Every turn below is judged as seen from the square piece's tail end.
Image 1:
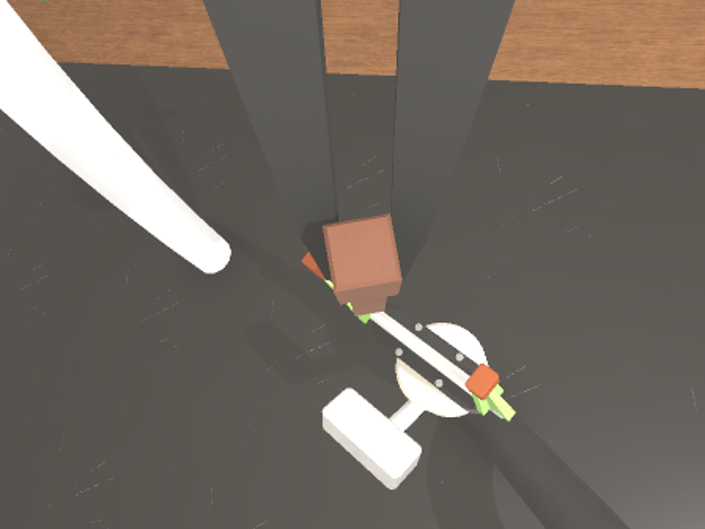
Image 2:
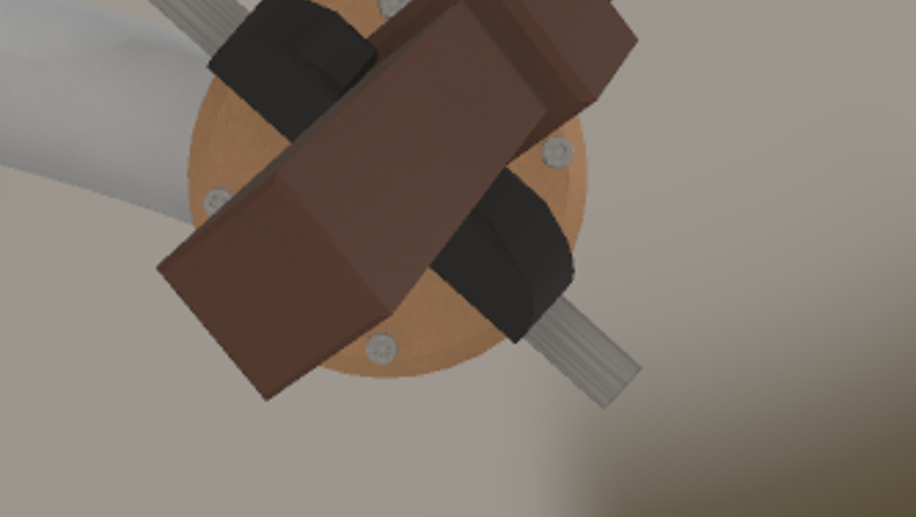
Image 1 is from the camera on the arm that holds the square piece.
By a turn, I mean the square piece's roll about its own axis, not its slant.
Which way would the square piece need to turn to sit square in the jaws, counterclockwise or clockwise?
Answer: clockwise

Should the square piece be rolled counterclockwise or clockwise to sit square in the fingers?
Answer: clockwise
